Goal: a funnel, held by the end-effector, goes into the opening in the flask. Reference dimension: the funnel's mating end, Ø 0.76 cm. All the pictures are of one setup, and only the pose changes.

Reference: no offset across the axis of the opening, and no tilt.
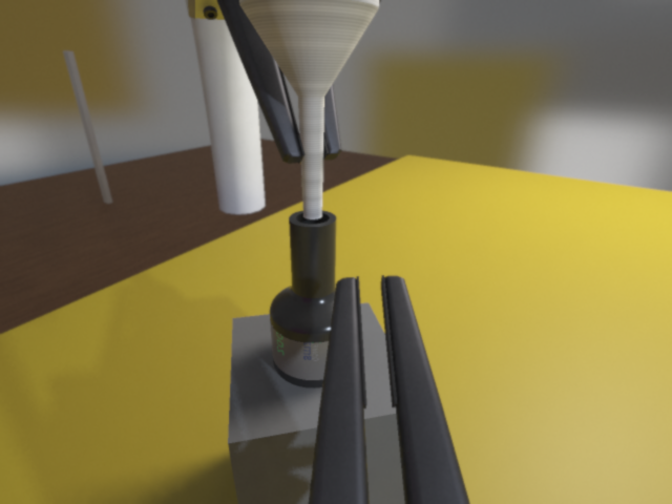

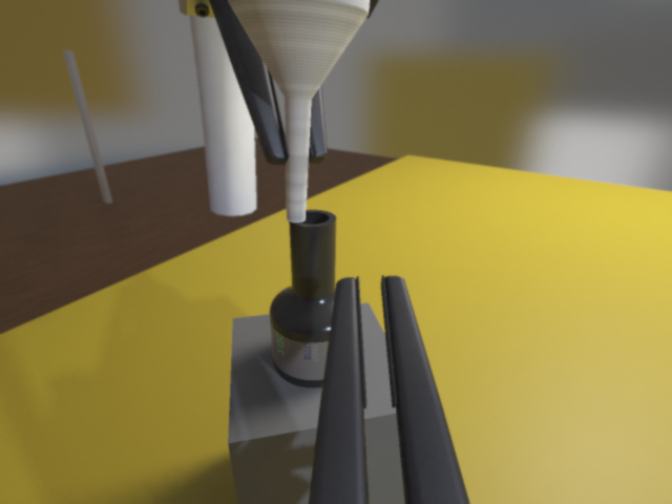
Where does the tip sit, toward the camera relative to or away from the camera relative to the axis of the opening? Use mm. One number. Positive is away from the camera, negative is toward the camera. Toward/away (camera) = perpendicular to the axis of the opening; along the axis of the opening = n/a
-1.8
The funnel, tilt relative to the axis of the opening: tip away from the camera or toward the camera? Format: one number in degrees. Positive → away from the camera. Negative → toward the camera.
-1
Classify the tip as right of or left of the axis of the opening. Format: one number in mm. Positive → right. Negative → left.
-5.5
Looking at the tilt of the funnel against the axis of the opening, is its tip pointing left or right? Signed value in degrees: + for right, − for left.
-3
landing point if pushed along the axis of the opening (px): (295, 220)
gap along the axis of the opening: 0.3 mm

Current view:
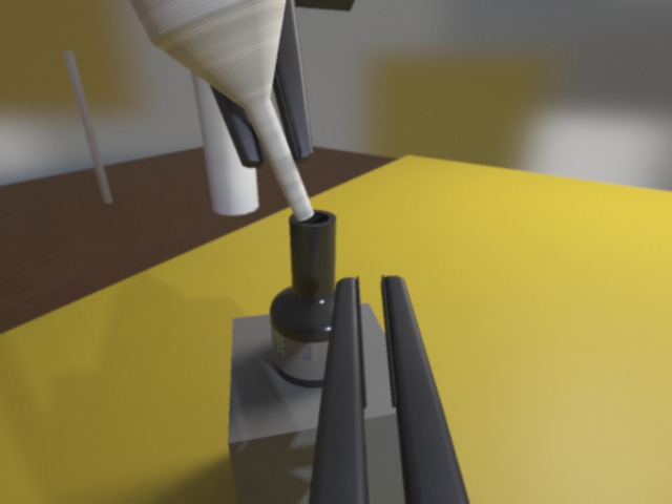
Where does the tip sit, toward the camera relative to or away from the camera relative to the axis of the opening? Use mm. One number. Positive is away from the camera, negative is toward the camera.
-1.3
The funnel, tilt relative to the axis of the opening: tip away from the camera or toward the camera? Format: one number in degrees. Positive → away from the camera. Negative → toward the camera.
4
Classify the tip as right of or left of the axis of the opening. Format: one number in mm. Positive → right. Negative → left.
-2.6
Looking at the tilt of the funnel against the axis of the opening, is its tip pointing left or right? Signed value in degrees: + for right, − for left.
20
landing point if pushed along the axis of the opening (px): (304, 219)
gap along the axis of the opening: 1.2 mm

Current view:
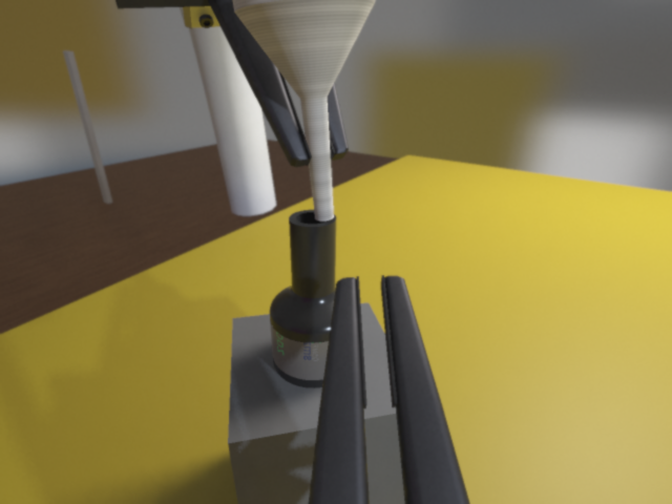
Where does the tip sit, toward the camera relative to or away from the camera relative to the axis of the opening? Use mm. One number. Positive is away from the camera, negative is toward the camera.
-1.3
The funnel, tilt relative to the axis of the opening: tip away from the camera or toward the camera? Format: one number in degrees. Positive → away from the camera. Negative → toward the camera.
1
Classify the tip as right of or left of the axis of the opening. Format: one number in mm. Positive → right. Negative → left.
3.9
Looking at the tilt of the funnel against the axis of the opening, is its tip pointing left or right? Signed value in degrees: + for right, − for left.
5
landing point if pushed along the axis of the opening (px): (324, 219)
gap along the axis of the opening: 0.6 mm

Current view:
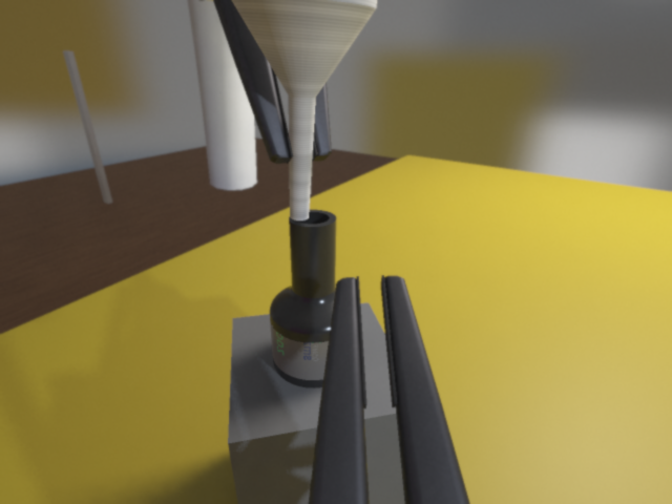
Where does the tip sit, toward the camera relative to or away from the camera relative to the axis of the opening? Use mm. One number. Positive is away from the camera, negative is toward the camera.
-1.7
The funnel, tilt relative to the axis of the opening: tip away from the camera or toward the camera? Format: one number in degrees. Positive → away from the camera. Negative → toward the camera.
4
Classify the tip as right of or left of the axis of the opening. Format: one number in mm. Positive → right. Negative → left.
-4.4
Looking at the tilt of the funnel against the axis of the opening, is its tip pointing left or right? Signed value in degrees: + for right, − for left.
-3
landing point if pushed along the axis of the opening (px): (299, 219)
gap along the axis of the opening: 1.2 mm

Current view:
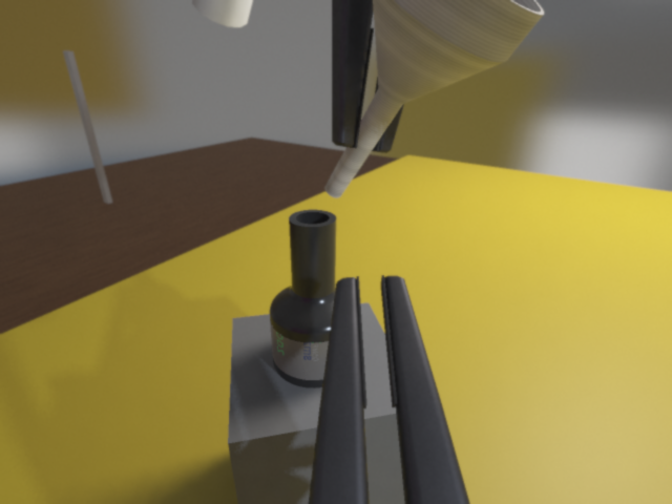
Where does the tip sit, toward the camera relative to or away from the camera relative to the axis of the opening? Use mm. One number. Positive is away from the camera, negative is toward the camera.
3.3
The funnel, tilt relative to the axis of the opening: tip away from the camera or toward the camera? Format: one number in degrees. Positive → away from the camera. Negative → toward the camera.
25
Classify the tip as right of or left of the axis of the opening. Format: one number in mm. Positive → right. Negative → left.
6.8
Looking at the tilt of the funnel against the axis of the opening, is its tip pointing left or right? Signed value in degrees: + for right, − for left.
-23
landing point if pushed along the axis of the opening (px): (333, 214)
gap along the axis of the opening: 8.2 mm

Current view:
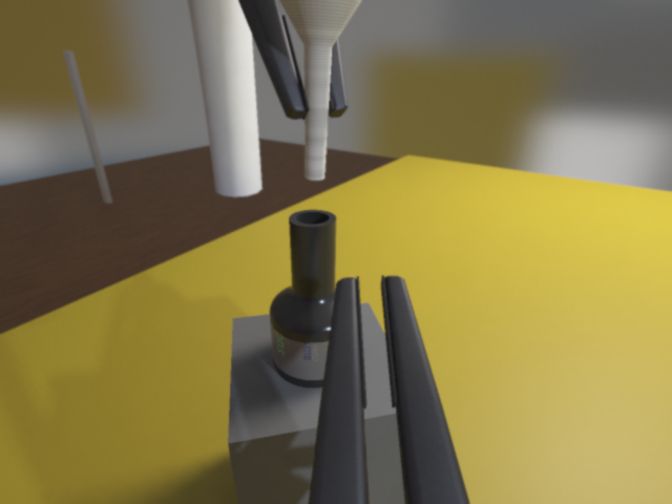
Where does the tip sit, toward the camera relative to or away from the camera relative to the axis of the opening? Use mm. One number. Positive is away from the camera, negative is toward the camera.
0.9
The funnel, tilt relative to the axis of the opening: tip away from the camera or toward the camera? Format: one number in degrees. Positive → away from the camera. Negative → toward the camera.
3
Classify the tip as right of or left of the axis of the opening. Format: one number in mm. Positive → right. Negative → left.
0.8
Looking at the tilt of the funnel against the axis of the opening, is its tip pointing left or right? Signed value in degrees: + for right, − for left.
-2
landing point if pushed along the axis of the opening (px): (315, 216)
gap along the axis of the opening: 13.5 mm

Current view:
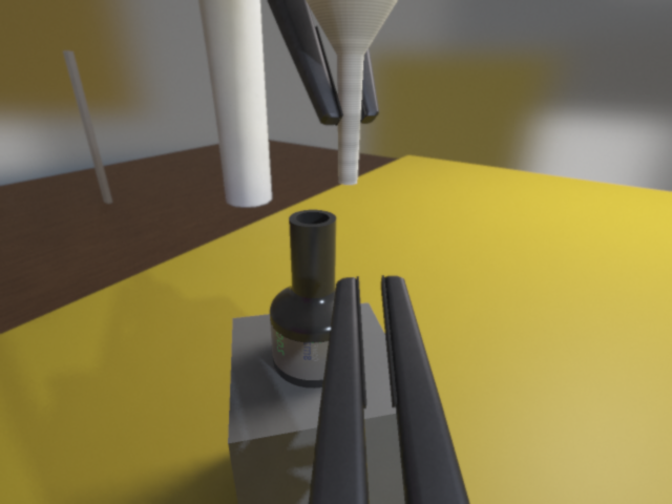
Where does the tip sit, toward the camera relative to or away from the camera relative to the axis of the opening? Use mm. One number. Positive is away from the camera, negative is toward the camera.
2.8
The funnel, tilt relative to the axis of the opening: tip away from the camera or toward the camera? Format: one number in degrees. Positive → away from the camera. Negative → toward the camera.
-1
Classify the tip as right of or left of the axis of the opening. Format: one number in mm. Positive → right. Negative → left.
11.4
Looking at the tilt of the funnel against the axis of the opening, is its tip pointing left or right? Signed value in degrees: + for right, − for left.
1
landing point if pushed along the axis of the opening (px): (346, 215)
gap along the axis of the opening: 11.4 mm
